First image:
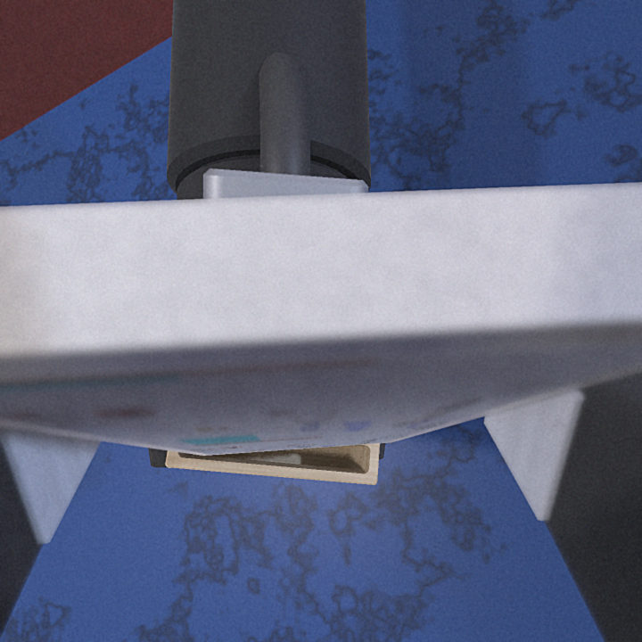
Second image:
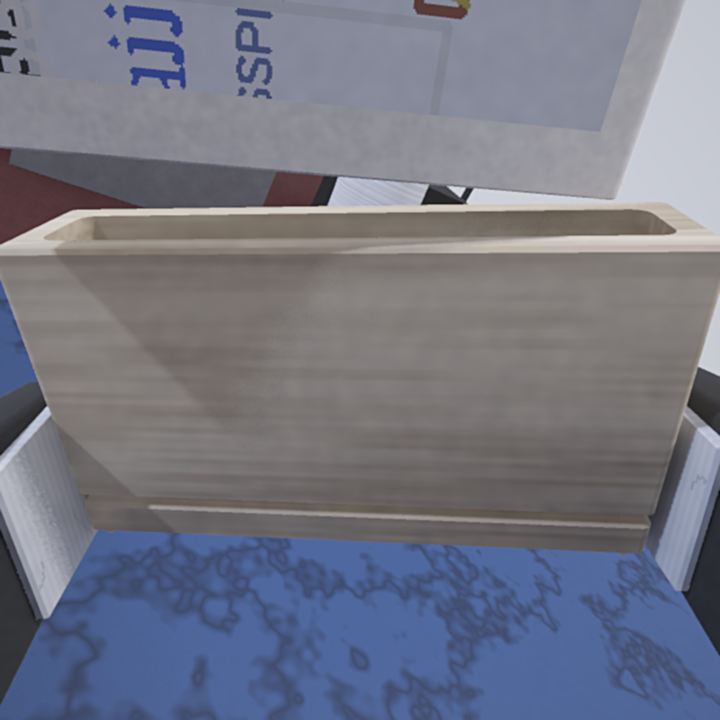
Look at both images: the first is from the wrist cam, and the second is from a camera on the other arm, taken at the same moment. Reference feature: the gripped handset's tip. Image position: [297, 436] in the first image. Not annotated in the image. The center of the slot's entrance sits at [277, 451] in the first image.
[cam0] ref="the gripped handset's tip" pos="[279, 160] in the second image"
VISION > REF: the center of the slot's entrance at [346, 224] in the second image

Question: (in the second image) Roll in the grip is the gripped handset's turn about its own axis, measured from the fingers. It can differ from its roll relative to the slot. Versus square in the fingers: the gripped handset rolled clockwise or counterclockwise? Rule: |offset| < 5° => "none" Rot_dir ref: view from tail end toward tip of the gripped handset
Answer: none
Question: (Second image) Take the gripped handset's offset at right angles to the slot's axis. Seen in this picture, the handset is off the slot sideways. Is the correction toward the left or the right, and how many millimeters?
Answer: Toward the right, 5.4 mm
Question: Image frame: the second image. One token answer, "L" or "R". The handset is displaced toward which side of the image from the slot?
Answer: L
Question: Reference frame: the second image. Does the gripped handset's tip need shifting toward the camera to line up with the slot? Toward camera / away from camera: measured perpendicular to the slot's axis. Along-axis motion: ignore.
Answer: no
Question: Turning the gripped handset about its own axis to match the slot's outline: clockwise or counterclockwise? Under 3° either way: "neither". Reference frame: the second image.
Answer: clockwise
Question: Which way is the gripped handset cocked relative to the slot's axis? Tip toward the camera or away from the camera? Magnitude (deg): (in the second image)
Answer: 4° away
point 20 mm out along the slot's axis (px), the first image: [284, 453]
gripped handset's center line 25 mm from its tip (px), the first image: [297, 429]
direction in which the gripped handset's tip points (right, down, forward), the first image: [-0.04, 0.28, 0.96]
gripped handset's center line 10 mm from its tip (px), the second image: [282, 14]
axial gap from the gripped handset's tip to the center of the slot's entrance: 0.66 cm
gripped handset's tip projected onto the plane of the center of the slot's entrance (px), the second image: [287, 240]
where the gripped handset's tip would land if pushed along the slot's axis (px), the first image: [294, 436]
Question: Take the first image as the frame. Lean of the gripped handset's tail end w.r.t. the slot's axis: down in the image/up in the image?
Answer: up
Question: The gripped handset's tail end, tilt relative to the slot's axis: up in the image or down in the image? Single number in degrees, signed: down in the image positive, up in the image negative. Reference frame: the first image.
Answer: -4
